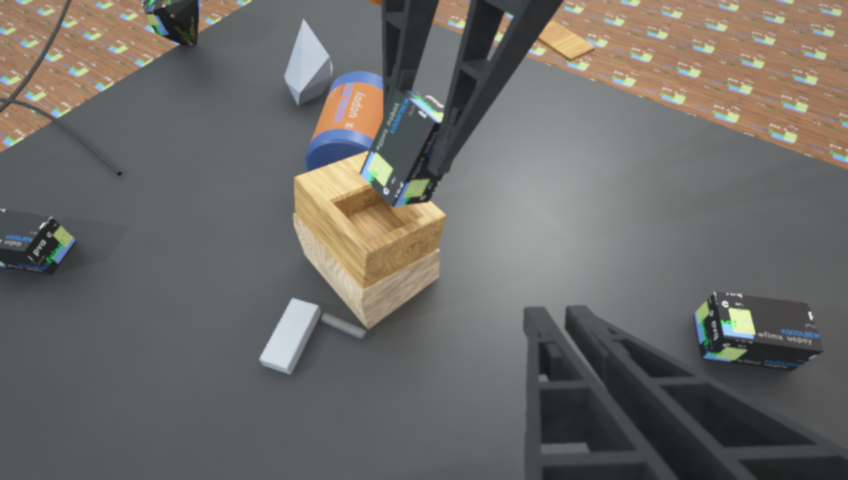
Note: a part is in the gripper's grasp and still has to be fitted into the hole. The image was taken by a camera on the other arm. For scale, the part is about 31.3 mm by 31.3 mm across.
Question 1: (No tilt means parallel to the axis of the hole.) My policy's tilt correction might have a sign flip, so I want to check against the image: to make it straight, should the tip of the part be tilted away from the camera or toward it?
The tip should be tilted away from the camera.
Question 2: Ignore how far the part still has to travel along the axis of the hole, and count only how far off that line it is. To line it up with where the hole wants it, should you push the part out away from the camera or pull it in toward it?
Pull in
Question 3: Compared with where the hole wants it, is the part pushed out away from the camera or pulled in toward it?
Pushed out
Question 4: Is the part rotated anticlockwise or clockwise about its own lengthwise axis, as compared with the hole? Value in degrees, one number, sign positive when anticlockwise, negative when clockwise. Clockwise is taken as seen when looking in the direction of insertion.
0
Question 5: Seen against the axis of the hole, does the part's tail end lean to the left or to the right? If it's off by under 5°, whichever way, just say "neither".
Right
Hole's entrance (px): [377, 208]
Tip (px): [394, 188]
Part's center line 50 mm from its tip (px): [431, 112]
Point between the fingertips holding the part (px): [413, 150]
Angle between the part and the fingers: 13°
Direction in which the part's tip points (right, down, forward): [-0.42, 0.75, 0.51]
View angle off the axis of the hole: 48°
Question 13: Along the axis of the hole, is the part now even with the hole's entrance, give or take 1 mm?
No
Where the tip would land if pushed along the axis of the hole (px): [391, 208]
